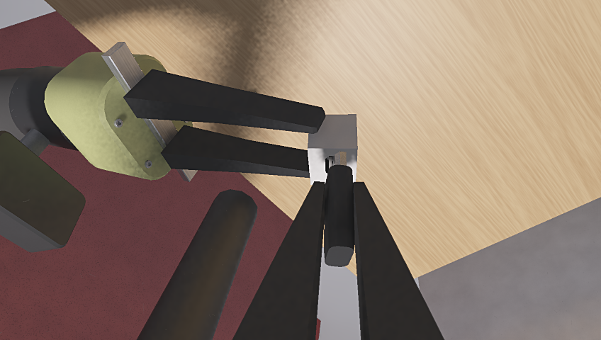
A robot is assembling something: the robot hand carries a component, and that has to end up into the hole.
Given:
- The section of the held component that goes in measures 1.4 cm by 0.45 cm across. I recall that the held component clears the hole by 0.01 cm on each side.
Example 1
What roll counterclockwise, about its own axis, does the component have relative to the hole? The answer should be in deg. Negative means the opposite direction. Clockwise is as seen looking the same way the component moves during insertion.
-10
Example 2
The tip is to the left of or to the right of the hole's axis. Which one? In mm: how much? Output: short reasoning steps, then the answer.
Tip at (338, 161), hole at (330, 165)
Gap along the axis ≈ 6.3 mm
Pushed straight in, it lands at (338, 151)
Its miss has a component of 7.8 px right
Scale that way ≈ 2.15 px/mm
Offset = 7.8 / 2.15 = 3.6 mm
Answer: 3.6 mm right
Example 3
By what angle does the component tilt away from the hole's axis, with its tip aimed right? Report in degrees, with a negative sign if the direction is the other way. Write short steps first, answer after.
Tip at (338, 161)
30 mm back along its center line: (338, 218)
If it were straight, that would be at (337, 218)
The difference has a component of 0.9 px right
At about 2.54 px/mm, that's 0.9 / 2.54 = 0.4 mm
Its tail end leans asin(0.4 / 30) = 1° that way, so its tip points left
Answer: -1
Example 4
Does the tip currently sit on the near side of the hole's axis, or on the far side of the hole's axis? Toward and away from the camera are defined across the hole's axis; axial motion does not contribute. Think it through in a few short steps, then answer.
Tip at (338, 161), hole at (330, 165)
Gap along the axis ≈ 6.3 mm
Pushed straight in, it lands at (338, 151)
Its miss has a component of 14.8 px to the near side
Scale that way ≈ 1.41 px/mm
Offset = 14.8 / 1.41 = 10.5 mm
Answer: near side
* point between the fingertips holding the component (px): (338, 195)
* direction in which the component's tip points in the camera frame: [0.05, -0.77, 0.63]
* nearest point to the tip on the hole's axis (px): (330, 176)
